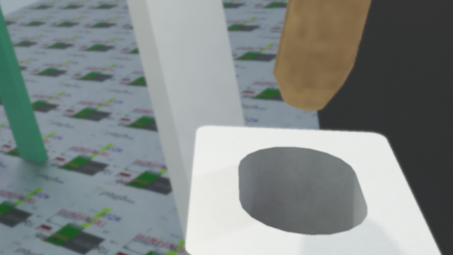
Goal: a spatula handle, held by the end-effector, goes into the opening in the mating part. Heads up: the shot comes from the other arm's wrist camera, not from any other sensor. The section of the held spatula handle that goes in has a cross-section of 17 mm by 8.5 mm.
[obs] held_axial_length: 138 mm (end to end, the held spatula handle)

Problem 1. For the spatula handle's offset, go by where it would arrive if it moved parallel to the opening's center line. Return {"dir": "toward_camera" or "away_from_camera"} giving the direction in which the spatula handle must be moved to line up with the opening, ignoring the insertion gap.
{"dir": "toward_camera"}
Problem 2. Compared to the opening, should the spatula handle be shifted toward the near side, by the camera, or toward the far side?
Toward the near side, 2.6 mm.
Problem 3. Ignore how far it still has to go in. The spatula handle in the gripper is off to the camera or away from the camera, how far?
Away from the camera, 2.6 mm.
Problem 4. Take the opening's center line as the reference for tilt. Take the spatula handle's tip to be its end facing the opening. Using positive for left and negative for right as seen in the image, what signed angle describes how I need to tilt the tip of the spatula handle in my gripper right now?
-6.7°
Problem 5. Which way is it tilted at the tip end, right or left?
left
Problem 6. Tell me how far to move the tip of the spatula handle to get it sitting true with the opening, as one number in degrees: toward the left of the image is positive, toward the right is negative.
-6.7°
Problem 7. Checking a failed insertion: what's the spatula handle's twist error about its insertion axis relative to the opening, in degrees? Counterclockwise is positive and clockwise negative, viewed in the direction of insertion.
-17.5°
